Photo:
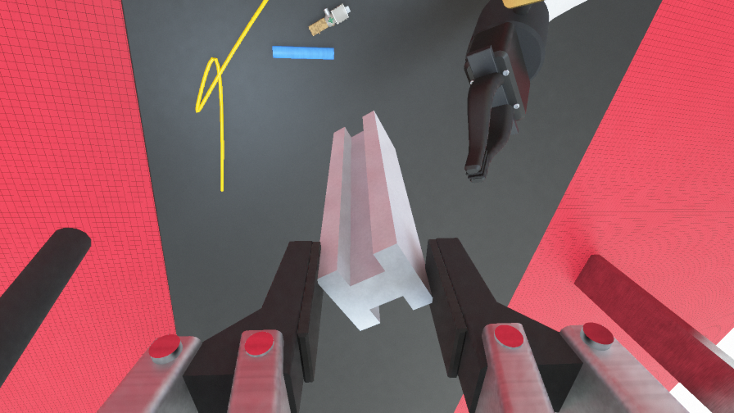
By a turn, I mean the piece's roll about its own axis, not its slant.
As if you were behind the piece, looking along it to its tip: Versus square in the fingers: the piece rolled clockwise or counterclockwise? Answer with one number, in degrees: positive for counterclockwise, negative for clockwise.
29
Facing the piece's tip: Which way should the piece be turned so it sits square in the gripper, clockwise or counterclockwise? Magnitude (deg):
counterclockwise, 29 degrees
